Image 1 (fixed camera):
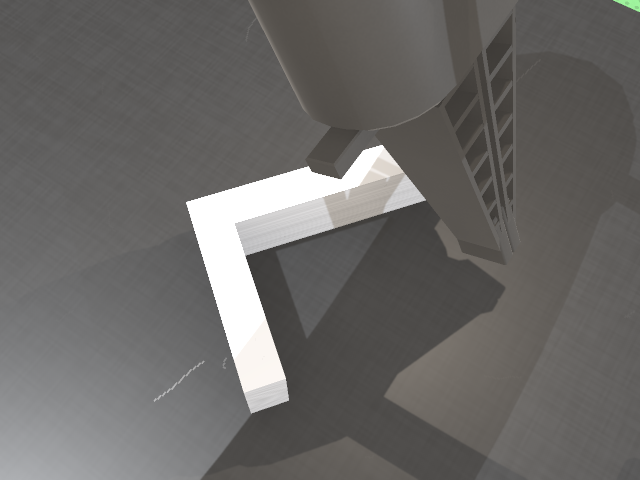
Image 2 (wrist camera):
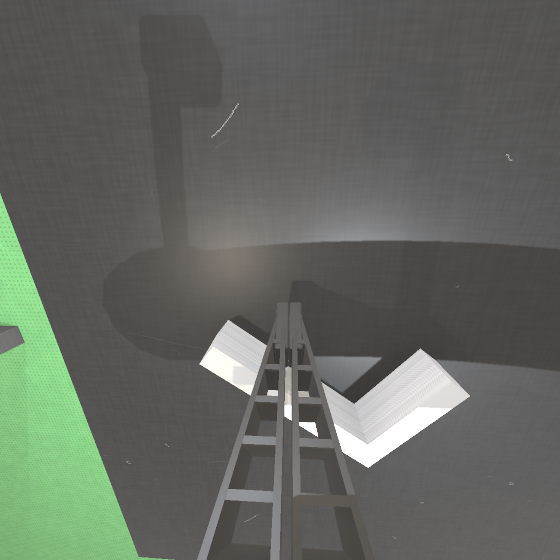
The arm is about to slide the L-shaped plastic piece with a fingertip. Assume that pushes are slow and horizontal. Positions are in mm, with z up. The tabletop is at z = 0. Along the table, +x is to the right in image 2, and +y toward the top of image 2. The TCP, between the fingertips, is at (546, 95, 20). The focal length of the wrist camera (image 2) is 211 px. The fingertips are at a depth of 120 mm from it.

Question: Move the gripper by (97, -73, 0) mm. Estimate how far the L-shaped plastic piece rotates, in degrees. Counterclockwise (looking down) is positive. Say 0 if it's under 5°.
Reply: -15
